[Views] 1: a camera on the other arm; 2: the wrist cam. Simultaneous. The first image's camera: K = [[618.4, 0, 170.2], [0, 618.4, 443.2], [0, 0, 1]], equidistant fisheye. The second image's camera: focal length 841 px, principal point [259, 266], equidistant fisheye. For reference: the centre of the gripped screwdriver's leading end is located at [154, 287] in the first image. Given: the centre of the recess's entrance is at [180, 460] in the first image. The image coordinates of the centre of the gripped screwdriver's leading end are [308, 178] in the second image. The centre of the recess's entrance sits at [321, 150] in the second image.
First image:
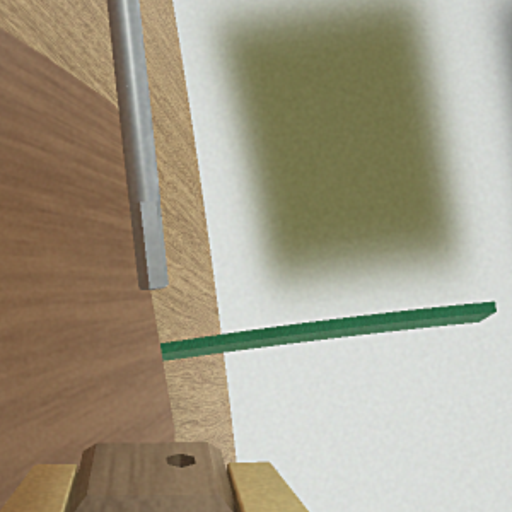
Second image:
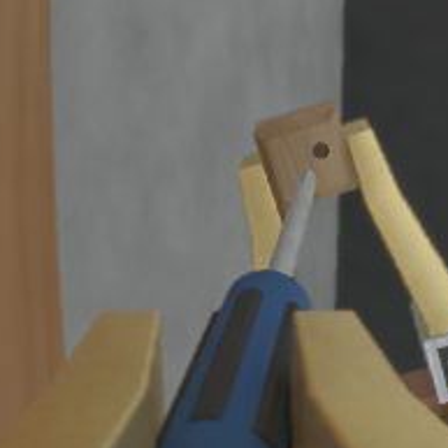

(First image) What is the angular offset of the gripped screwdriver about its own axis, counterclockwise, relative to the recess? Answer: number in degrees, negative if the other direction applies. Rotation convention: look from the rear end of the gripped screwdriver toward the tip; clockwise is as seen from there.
-15
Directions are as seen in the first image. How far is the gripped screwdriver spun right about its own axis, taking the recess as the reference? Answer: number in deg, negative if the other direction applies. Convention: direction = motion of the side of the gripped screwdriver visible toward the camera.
-15
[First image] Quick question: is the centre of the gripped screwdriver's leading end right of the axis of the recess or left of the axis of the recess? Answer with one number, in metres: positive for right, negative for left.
-0.0032
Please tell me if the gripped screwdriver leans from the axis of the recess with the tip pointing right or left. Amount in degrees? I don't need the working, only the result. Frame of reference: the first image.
right, 6°
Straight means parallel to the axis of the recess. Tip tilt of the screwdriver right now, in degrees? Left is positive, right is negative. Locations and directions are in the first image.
-6°
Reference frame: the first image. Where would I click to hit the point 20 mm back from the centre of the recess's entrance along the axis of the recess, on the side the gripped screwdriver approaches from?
[182, 303]
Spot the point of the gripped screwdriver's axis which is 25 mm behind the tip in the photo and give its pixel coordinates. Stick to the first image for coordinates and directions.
[130, 72]
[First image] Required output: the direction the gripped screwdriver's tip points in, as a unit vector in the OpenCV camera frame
[0.10, 0.91, 0.40]
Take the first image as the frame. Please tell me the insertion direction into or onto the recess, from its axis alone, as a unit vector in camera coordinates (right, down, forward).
[0.00, 0.91, 0.41]
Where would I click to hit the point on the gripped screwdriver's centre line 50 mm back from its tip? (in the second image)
[278, 274]
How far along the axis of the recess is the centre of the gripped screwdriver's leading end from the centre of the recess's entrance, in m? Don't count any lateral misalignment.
0.0218 m
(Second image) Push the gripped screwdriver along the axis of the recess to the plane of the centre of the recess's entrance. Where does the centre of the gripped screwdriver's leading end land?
[306, 154]
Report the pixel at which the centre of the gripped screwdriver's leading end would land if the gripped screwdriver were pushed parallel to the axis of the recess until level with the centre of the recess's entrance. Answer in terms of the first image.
[155, 460]
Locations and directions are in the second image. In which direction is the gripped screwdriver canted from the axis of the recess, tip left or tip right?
right
